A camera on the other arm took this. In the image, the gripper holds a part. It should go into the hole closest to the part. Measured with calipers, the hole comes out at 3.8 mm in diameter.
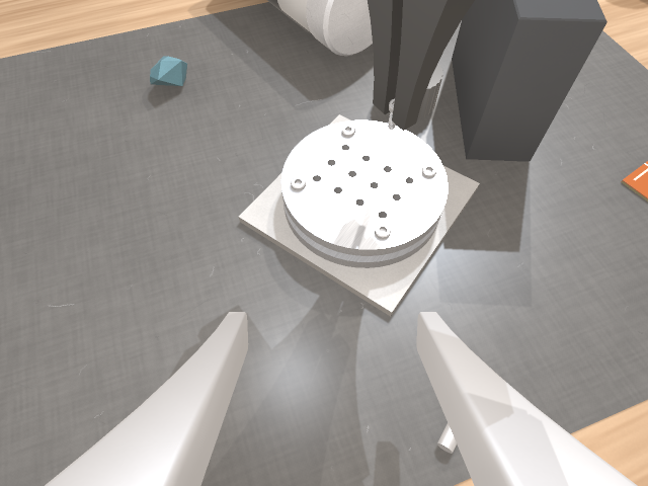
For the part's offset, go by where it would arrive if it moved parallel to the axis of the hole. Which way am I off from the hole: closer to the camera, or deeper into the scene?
Closer to the camera.
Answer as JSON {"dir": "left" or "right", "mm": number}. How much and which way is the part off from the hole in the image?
{"dir": "left", "mm": 1.3}
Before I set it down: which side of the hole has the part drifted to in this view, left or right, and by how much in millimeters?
Left, 1.3 millimeters
